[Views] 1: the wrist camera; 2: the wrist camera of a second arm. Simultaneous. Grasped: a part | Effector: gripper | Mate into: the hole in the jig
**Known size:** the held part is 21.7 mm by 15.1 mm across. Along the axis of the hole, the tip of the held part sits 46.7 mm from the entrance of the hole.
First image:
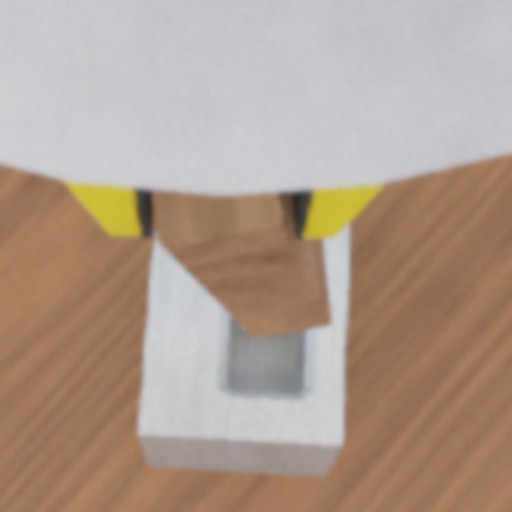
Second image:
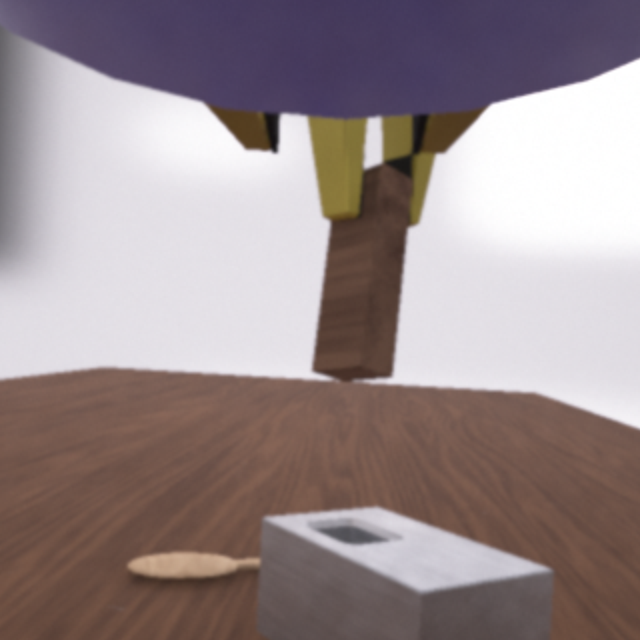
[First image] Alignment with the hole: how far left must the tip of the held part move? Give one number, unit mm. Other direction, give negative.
+1
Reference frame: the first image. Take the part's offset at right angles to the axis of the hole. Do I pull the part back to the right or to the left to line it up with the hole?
left
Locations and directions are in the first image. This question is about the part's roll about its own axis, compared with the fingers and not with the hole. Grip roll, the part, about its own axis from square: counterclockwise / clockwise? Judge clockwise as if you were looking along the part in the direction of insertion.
Counterclockwise
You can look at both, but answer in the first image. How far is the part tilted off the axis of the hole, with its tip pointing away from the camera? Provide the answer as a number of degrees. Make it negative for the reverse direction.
+11
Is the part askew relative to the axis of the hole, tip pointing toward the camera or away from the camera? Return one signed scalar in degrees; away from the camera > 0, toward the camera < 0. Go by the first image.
+11
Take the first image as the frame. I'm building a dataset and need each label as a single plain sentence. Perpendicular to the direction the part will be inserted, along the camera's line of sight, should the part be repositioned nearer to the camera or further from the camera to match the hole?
It should be repositioned further from the camera.
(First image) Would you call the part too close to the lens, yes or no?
Yes
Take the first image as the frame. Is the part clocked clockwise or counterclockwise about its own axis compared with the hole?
Counterclockwise
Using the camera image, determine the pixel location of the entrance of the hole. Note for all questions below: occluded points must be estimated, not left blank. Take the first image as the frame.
(267, 339)
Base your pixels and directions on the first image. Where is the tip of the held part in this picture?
(284, 273)
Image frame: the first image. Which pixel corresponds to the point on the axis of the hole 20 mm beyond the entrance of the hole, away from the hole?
(273, 307)
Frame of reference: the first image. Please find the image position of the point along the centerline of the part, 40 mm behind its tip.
(246, 209)
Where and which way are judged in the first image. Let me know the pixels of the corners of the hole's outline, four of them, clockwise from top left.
(231, 286), (309, 290), (305, 393), (225, 388)
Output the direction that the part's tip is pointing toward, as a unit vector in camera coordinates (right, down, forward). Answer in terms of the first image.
[0.25, 0.05, 0.97]
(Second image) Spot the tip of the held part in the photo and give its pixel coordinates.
(351, 374)
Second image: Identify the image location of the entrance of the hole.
(352, 530)
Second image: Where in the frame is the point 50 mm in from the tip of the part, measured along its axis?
(368, 223)
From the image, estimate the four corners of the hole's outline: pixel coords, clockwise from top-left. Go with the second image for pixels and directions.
(305, 523), (352, 518), (400, 537), (351, 543)
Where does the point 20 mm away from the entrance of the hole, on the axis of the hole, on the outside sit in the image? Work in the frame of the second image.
(355, 464)
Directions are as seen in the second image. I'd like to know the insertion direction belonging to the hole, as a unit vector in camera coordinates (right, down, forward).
[-0.05, 1.00, 0.00]
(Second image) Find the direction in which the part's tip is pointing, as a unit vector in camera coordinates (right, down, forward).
[-0.13, 0.96, -0.25]
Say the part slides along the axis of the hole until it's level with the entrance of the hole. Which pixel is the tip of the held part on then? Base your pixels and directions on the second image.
(343, 527)
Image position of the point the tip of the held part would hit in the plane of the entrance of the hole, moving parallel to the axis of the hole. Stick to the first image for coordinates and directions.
(270, 354)
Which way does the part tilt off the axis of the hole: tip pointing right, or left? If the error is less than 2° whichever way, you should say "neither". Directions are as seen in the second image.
Left
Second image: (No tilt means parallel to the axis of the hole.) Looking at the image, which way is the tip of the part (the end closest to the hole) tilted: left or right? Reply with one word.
left
